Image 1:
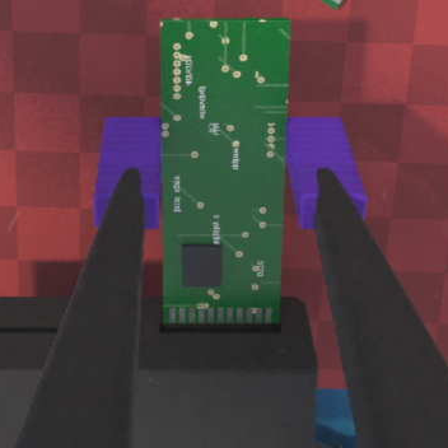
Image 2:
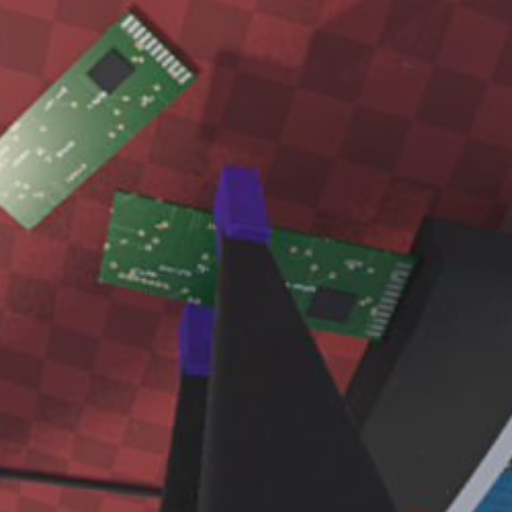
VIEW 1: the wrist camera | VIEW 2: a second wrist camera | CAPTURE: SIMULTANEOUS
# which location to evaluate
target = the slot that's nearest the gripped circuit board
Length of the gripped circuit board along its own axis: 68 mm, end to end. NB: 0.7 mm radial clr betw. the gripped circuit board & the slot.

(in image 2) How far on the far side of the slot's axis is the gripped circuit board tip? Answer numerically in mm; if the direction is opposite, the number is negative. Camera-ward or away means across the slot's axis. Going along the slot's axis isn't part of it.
0.0
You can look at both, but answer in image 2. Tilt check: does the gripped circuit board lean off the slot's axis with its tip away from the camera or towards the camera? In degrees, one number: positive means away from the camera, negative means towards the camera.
0
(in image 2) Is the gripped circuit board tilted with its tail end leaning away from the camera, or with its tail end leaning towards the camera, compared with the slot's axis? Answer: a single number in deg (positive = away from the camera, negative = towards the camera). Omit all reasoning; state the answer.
0
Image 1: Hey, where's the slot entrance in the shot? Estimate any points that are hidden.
[220, 327]
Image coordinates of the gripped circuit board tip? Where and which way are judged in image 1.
[220, 321]
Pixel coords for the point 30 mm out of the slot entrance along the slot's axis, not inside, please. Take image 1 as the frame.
[222, 203]
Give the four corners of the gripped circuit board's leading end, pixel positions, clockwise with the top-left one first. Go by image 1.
[163, 318], [278, 318], [278, 323], [163, 324]
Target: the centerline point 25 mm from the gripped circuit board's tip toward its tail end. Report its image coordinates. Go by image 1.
[222, 218]
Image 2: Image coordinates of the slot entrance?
[403, 301]
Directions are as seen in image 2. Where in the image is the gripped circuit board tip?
[397, 299]
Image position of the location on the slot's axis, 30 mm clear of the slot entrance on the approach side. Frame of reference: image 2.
[279, 275]
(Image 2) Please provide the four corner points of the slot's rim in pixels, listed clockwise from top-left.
[422, 252], [424, 260], [384, 347], [383, 339]
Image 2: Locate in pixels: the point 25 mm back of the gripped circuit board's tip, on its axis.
[293, 279]
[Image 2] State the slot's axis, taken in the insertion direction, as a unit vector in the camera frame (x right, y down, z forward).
[0.97, 0.23, -0.02]
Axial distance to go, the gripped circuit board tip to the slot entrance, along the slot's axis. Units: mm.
1.5 mm
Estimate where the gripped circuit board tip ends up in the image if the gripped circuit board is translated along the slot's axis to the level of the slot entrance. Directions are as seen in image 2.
[403, 301]
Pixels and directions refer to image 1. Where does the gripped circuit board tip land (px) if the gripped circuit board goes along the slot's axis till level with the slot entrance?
[220, 327]
